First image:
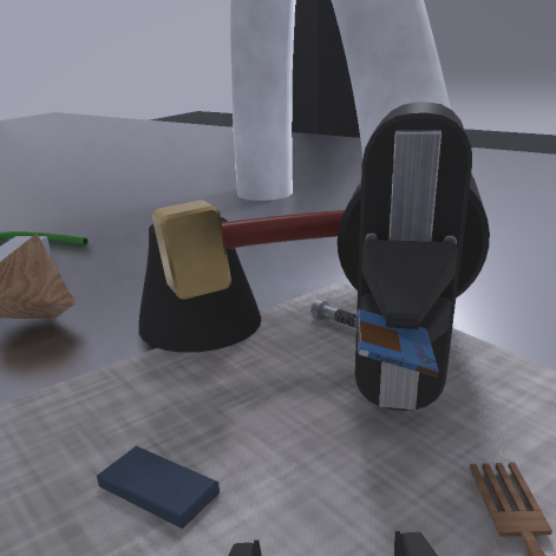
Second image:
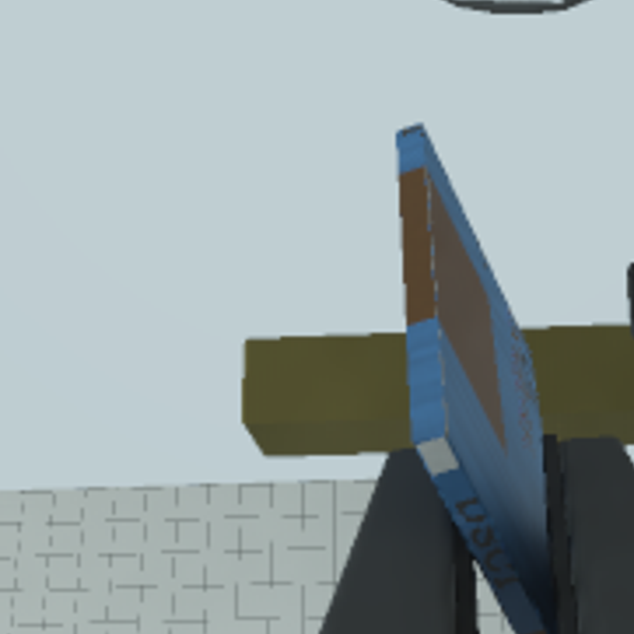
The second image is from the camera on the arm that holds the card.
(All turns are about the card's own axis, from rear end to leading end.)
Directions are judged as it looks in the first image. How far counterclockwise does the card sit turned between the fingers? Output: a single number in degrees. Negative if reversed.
-16.7
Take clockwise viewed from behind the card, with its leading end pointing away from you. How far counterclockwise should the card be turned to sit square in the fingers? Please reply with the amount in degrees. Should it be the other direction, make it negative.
-16.7
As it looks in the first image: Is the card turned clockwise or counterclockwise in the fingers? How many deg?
Clockwise, 16.7°
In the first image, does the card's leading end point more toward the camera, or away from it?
Toward
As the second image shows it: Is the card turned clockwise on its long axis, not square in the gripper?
No
